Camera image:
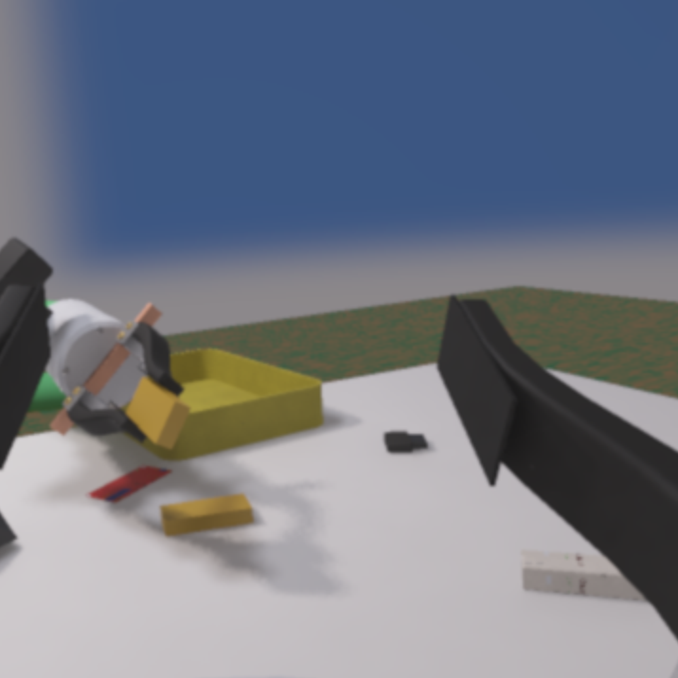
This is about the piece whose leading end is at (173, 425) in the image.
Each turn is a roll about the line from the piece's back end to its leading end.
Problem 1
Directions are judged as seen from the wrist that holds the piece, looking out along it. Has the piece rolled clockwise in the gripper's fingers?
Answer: yes
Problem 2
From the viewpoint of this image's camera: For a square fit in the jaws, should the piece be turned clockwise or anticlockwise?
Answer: clockwise
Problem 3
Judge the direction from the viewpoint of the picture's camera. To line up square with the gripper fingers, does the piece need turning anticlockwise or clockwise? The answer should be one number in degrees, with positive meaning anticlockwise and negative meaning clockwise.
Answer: -15
